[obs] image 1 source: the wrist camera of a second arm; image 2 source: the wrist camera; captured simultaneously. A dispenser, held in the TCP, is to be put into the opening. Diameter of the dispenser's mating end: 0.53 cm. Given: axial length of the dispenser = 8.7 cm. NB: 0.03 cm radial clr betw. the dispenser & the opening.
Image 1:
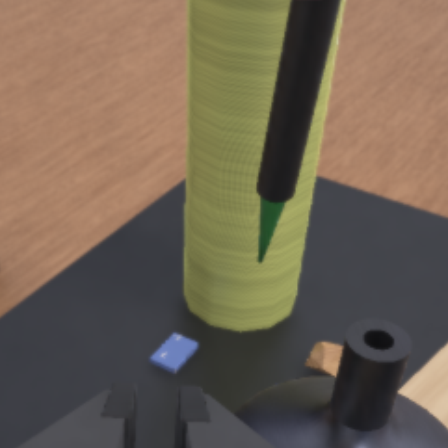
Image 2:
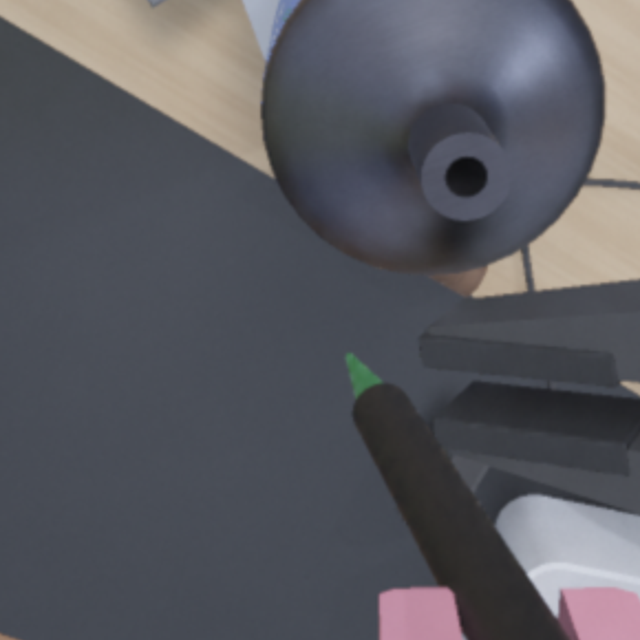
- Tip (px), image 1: (260, 261)
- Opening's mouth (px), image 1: (378, 339)
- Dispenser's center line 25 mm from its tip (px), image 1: (279, 168)
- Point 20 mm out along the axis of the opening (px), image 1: (401, 255)
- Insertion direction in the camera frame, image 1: [0.02, 0.74, 0.67]
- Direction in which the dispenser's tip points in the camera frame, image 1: [-0.02, 0.61, 0.79]
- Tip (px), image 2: (349, 356)
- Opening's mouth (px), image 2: (466, 177)
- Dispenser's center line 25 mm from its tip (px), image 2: (391, 428)
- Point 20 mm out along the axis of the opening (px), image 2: (489, 221)
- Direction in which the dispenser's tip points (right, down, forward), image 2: [-0.17, -0.19, 0.97]
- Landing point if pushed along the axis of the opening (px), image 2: (348, 347)
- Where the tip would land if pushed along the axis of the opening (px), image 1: (258, 274)

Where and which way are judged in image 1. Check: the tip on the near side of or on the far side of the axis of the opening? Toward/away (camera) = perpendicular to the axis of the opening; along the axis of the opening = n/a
Far side

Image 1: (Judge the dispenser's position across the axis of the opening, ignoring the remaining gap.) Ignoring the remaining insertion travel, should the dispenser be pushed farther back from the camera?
No.

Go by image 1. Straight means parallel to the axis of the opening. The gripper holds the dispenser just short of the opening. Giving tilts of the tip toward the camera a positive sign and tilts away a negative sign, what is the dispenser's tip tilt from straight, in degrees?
-9°

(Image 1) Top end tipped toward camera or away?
toward

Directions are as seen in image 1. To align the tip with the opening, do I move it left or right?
Right

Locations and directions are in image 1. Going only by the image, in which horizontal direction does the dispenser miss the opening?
Leftward

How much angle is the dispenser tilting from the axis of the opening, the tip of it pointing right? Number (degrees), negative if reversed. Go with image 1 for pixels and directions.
-5

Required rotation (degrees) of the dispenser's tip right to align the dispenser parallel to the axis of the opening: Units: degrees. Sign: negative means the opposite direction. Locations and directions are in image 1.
5

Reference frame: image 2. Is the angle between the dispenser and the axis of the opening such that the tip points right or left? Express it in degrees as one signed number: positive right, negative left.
-10

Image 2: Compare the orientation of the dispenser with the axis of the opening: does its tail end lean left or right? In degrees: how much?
Right, 10°

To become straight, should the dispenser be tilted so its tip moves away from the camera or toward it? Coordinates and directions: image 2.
It should be tilted so its tip moves toward the camera.
